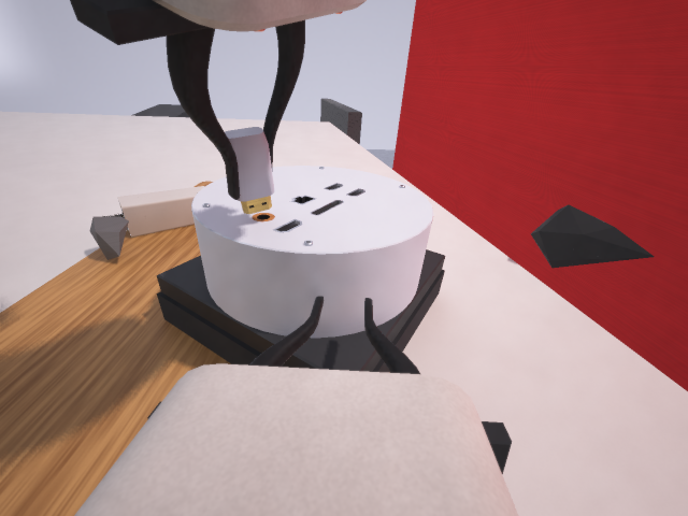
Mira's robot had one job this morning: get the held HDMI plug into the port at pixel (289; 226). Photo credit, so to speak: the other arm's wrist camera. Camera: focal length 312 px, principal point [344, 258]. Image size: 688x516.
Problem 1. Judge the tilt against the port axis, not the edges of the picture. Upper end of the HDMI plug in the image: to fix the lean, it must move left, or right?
right
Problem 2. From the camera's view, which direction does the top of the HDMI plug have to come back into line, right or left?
Right
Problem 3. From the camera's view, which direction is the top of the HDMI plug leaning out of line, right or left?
Left
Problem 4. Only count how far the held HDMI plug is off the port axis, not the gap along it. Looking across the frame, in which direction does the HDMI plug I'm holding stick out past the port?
To the left.
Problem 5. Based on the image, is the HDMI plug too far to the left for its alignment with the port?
Yes
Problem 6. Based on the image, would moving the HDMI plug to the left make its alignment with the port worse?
Yes
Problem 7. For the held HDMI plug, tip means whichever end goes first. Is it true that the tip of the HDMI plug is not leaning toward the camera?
Yes
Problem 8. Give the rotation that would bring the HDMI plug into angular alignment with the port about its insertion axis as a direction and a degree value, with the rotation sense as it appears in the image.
anticlockwise 31 deg
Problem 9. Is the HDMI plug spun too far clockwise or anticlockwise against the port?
clockwise
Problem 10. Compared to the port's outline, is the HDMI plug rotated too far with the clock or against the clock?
with
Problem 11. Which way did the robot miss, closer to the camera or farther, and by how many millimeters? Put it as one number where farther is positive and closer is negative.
+6.4 mm
